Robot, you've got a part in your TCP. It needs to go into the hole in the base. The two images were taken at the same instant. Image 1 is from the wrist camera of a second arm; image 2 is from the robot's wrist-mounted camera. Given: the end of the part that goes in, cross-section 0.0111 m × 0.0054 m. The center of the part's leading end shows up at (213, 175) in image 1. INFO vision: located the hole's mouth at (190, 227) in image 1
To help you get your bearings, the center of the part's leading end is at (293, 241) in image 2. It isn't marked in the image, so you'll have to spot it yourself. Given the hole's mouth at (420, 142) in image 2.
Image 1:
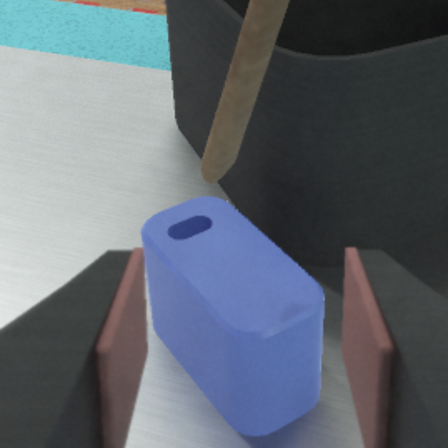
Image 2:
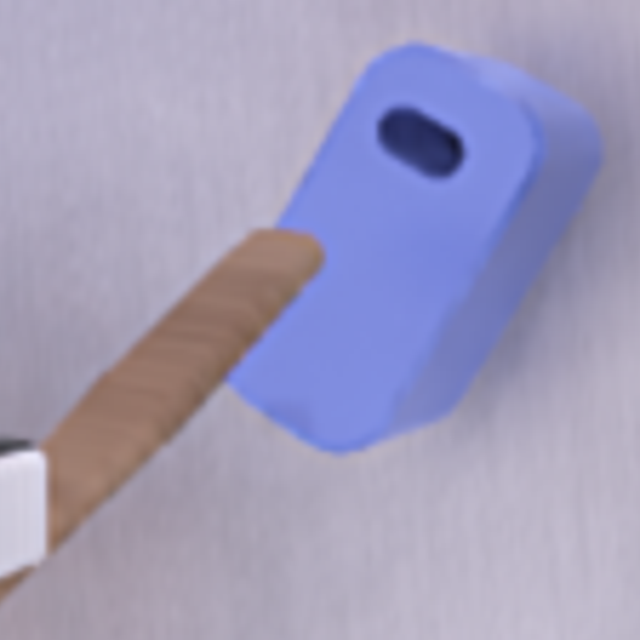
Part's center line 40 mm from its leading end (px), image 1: (258, 35)
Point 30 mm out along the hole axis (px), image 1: (182, 134)
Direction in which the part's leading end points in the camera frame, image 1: [-0.26, 0.72, 0.64]
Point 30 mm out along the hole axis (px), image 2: (347, 136)
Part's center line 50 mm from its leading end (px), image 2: (148, 395)
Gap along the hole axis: 26.3 mm
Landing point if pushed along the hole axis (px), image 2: (360, 237)
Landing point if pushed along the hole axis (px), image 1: (218, 258)
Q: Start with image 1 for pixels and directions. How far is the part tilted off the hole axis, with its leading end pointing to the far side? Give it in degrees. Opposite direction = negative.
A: 7
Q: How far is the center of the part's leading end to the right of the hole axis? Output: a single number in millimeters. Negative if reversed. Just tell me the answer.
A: 7.0
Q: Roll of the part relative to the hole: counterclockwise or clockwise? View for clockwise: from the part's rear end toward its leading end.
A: Counterclockwise
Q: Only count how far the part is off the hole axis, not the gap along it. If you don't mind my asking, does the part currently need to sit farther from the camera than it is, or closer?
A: farther
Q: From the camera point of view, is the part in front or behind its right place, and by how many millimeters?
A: In front, 14.0 mm
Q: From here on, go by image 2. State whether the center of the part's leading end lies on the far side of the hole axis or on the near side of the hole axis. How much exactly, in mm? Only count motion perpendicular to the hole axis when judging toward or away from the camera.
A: Far side, 8.5 mm
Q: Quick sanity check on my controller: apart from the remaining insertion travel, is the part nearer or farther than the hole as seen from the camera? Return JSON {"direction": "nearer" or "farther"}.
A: {"direction": "farther"}
